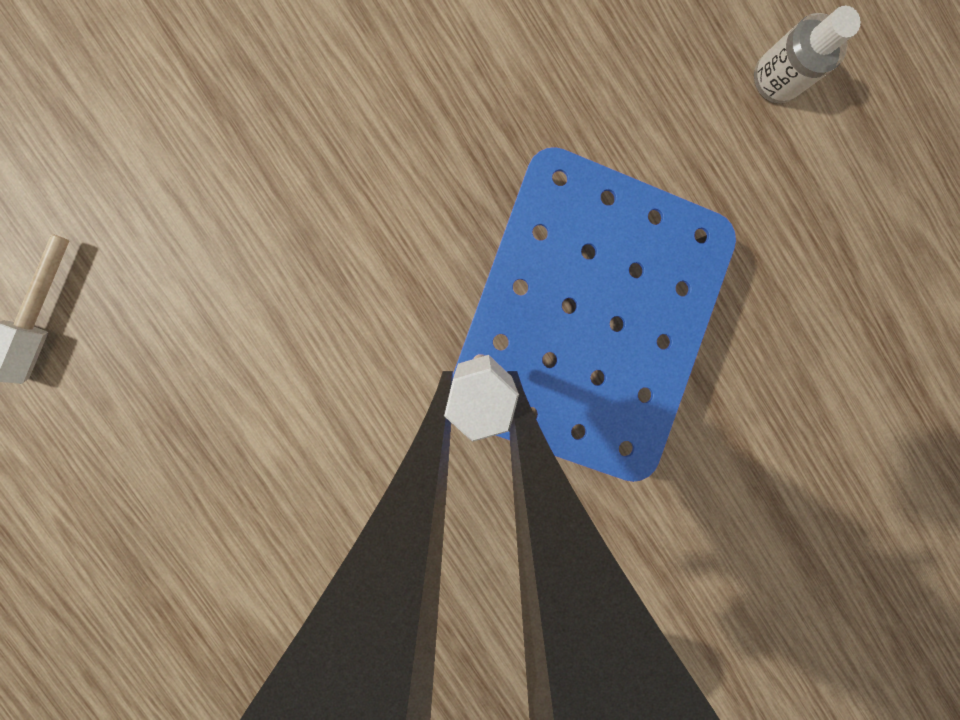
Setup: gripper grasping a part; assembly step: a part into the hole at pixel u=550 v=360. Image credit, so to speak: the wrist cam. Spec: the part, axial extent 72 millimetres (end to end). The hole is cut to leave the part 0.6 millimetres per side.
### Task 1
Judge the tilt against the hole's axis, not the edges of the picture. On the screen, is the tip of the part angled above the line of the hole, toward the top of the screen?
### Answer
Yes
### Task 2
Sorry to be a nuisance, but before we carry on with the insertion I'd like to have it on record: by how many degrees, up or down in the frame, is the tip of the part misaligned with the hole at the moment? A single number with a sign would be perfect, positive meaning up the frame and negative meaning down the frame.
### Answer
+7°
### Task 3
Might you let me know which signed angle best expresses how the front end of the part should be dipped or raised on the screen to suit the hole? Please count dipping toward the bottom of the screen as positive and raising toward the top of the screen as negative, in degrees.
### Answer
+7°
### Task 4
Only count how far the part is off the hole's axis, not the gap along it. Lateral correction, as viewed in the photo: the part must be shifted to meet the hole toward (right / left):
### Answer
Right
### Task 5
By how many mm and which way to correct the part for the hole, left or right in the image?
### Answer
35 mm right
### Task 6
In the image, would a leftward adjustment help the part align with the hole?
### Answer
No
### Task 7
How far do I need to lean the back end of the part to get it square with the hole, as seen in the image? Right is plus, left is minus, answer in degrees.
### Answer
5°
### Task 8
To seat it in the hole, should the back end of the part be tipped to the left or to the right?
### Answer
right
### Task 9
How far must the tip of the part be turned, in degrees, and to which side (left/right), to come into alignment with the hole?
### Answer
5 degrees, left
